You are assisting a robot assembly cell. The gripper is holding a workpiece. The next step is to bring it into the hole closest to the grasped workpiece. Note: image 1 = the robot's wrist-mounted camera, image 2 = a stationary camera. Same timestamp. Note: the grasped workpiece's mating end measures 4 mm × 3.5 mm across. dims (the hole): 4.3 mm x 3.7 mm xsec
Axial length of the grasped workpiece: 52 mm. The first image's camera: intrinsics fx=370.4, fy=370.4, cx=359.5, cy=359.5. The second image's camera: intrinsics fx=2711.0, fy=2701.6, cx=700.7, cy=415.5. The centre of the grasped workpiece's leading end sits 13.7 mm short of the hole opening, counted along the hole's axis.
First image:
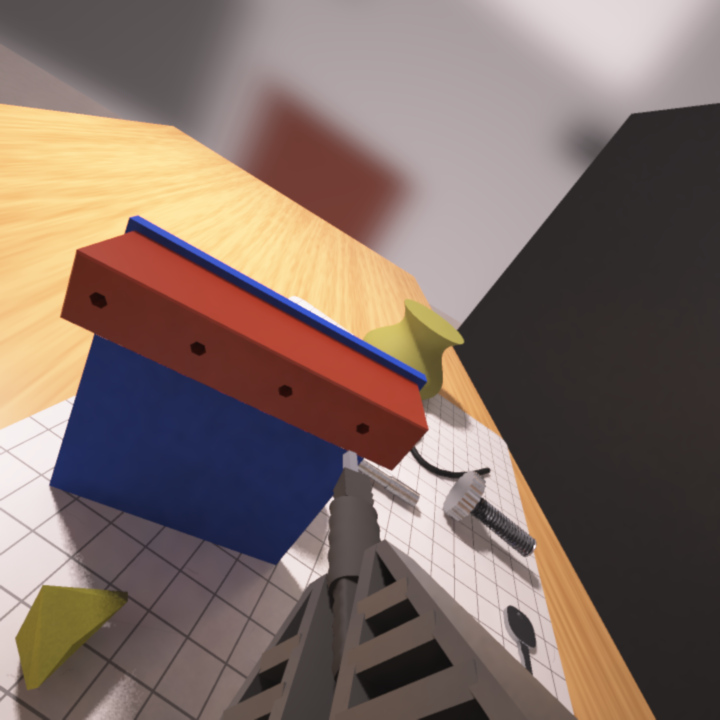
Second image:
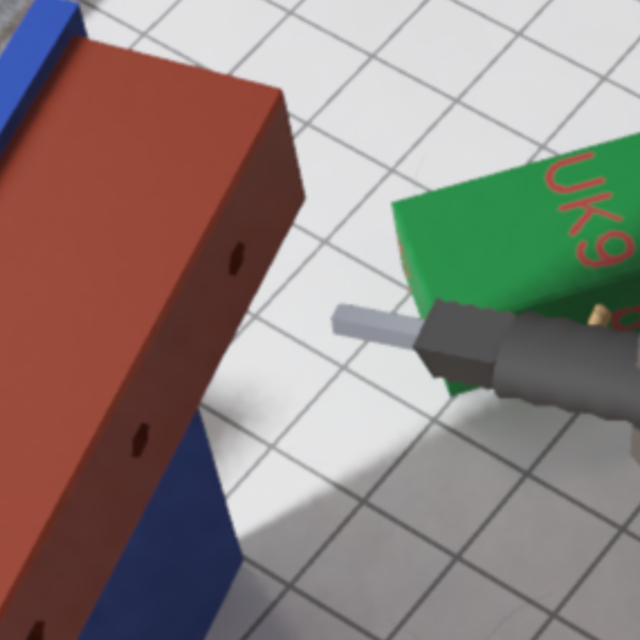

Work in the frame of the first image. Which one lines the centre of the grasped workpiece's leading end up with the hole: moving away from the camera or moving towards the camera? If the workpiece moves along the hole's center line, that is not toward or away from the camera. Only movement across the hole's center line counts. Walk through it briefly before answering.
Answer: The first image: leading end at (350, 456), hole at (362, 428)
The second image: leading end at (339, 318), hole at (236, 258)
Let g be the gap along the axis, d the offset away from the first image's camera, and s the offset to the right in the first image
s ≈ -3.4 mm
In the first image it looks 7.0 mm out along the axis: 0.63 g + 0.78 d + 0.02 s = 7.0
In the second image it looks 12.1 mm out along the axis: 0.94 g + 0.35 d + 0.01 s = 12.1
Solving: g = 13.6 mm, d = -2.0 mm
Answer: away

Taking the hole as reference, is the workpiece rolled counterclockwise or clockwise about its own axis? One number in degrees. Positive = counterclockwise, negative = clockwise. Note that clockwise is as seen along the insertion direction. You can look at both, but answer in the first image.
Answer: +6

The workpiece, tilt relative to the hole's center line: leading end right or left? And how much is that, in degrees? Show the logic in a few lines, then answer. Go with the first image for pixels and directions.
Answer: Leading end at (350, 456)
30 mm back along its center line: (355, 542)
If it were straight, that would be at (346, 572)
The difference has a component of 9.1 px right
At about 5.58 px/mm, that's 9.1 / 5.58 = 1.6 mm
Its tail end leans asin(1.6 / 30) = 3° that way, so its leading end points left
Answer: 3° left

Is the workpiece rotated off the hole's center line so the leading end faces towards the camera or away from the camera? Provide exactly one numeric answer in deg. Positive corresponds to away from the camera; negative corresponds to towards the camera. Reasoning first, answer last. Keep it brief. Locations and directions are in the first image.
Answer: If it were straight, the workpiece would be seen about 43° from end-on
It's seen about 29° from end-on
Its tail end leans 43 - 29 = 14° towards the camera, so its leading end points away from the camera
Answer: +14
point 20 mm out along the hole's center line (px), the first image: (363, 481)
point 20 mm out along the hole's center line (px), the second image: (407, 305)
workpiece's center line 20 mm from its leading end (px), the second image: (500, 351)
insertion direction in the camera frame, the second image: [-0.95, -0.26, 0.18]
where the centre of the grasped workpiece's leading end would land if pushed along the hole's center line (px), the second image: (221, 286)
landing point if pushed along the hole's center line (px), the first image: (351, 423)
